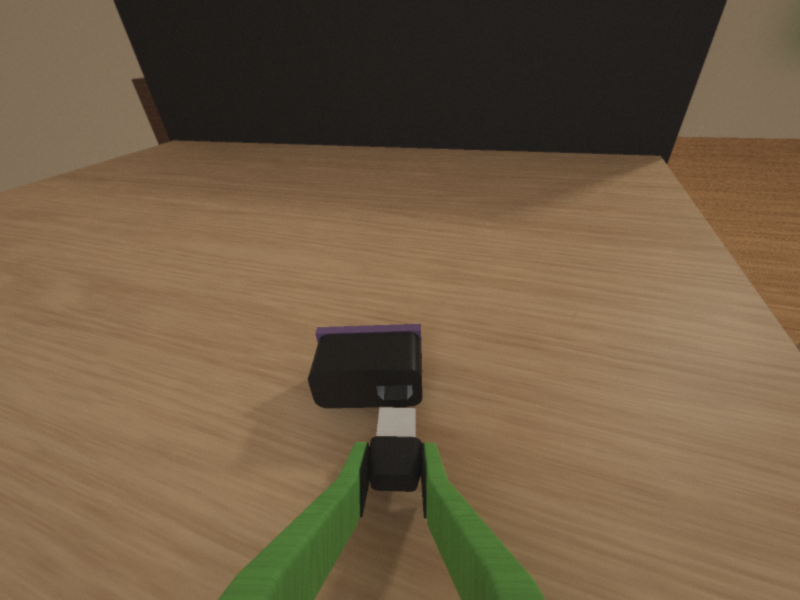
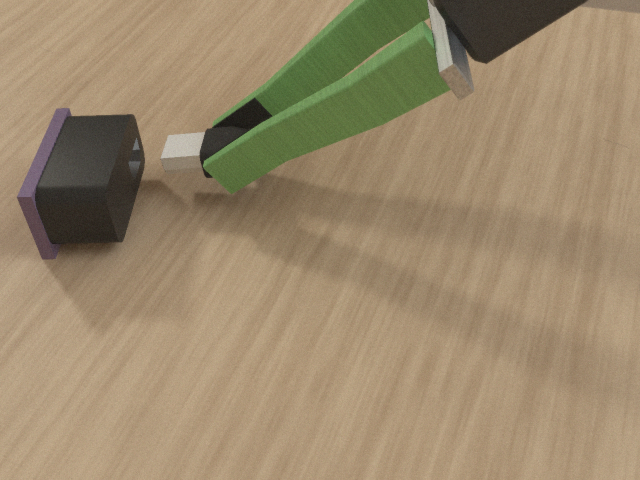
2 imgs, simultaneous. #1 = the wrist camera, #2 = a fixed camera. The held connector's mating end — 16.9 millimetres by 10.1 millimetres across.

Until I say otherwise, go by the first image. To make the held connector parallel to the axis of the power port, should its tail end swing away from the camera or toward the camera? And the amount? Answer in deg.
away, 5°
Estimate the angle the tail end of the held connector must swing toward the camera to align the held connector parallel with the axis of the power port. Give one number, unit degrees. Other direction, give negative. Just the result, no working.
-5
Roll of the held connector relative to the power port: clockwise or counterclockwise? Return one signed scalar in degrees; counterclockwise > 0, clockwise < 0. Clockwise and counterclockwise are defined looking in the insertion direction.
-2
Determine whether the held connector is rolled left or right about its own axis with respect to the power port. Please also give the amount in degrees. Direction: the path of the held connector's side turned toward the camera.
right, 2°
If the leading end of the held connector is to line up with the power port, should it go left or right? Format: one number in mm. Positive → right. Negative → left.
-2
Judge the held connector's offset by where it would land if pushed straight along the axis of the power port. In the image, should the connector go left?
Yes
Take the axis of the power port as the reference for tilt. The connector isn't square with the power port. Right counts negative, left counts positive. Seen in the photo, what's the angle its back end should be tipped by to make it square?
-2°
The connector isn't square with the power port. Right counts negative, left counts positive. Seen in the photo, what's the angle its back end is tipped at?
2°
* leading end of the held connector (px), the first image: (397, 414)
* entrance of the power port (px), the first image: (394, 392)
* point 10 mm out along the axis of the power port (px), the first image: (394, 409)
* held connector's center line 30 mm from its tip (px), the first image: (394, 473)
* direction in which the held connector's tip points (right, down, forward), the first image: [0.04, -0.52, 0.85]
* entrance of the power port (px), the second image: (135, 160)
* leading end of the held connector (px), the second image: (167, 156)
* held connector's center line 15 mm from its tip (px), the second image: (201, 153)
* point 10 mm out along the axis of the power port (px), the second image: (158, 159)
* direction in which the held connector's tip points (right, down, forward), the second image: [-0.99, 0.07, 0.13]
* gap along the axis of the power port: 13 mm
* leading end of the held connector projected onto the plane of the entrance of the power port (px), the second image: (136, 157)
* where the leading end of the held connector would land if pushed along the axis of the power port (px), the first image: (398, 392)
